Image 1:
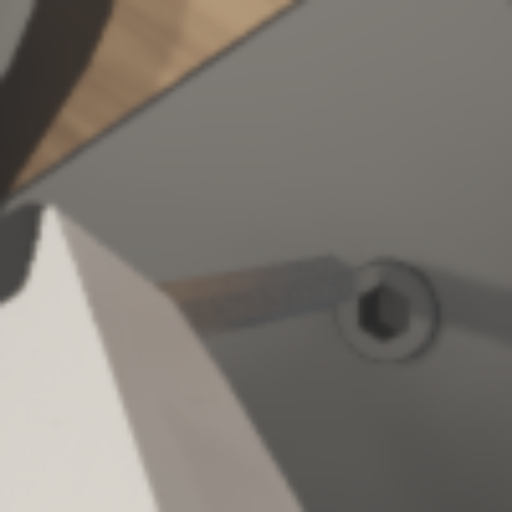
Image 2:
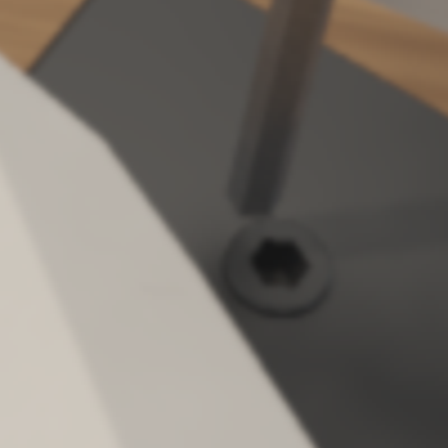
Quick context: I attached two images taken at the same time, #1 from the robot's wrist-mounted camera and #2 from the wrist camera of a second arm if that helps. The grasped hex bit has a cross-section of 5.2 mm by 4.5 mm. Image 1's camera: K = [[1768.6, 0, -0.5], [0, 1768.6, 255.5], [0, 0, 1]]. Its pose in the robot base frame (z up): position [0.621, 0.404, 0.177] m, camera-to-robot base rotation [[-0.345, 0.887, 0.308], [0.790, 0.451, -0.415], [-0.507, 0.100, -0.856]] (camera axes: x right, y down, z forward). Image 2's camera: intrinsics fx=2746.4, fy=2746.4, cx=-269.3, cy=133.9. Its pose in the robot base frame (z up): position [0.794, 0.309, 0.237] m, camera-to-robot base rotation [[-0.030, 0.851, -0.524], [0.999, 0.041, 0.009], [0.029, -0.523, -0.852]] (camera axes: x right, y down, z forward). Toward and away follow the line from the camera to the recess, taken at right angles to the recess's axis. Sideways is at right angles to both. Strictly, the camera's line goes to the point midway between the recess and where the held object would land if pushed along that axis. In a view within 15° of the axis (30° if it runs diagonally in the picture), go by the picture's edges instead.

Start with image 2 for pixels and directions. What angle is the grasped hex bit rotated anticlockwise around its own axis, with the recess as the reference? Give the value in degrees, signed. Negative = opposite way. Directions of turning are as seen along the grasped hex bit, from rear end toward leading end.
0

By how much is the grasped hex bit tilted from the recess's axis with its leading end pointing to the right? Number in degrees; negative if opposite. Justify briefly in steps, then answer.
Leading end at [252, 198]
20 mm back along its center line: [282, 81]
If it were straight, that would be at [296, 82]
The difference has a component of 14.1 px to the left
At about 11.7 px/mm, that's 14.1 / 11.7 = 1.2 mm
Its rear end leans asin(1.2 / 20) = 3° that way, so its leading end points to the right
Answer: 3

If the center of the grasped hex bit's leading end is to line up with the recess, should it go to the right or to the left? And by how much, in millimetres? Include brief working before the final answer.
Leading end at [252, 198], recess at [279, 263]
Gap along the axis ≈ 7.5 mm
Pushed straight in, it lands at [237, 237]
Its miss has a component of 47.9 px to the left
Scale that way ≈ 10.7 px/mm
Offset = 47.9 / 10.7 = 4.5 mm
Answer: Right, 4.5 mm
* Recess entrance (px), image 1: [383, 313]
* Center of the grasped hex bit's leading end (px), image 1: [333, 280]
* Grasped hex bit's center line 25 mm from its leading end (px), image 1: [214, 304]
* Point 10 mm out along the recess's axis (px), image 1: [348, 326]
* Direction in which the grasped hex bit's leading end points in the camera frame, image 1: [0.55, -0.07, 0.83]
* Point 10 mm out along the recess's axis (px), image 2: [301, 210]
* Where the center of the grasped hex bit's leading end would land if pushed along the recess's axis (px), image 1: [360, 272]

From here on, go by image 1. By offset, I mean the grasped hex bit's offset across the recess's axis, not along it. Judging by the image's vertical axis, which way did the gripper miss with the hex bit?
Up

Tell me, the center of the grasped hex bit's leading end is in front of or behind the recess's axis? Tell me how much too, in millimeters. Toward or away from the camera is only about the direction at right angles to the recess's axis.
Behind, 0.7 mm

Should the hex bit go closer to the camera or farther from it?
Closer

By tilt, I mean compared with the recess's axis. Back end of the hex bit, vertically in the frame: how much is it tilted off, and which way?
3°, up

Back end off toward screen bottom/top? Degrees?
Toward screen top, 3°
